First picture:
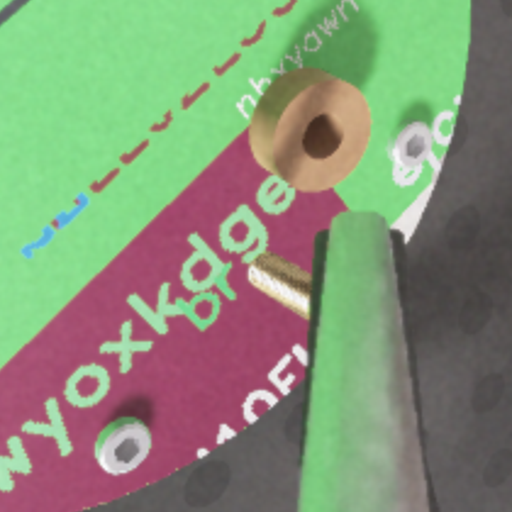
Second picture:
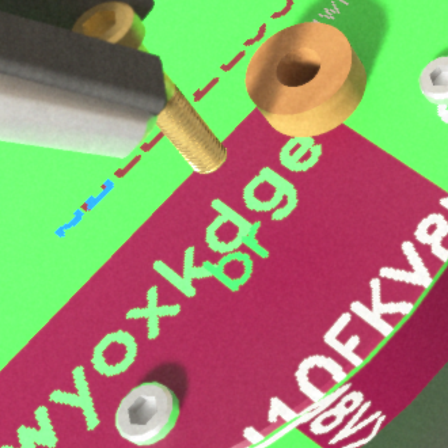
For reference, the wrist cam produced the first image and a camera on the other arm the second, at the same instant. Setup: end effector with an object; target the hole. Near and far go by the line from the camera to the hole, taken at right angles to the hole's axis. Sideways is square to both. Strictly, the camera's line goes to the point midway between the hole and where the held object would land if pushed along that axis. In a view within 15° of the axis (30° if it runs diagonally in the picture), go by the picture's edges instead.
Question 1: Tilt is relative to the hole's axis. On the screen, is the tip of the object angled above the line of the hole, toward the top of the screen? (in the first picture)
No
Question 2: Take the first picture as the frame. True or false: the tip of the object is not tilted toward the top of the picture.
True
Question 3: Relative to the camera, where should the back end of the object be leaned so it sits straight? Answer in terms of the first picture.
Away from the camera
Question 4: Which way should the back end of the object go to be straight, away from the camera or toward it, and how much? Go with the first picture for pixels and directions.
Away from the camera, 4 degrees.
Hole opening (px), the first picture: (323, 136)
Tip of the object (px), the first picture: (263, 268)
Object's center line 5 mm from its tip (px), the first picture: (287, 283)
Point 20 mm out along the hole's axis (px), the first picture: (436, 201)
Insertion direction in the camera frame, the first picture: [-0.58, -0.24, 0.77]
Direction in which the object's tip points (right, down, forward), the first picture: [-0.58, -0.14, 0.80]
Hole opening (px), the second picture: (298, 67)
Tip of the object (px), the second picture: (210, 159)
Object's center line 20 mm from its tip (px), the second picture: (114, 42)
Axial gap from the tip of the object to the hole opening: 4 mm
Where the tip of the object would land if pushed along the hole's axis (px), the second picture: (226, 176)
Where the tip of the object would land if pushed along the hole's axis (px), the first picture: (244, 252)
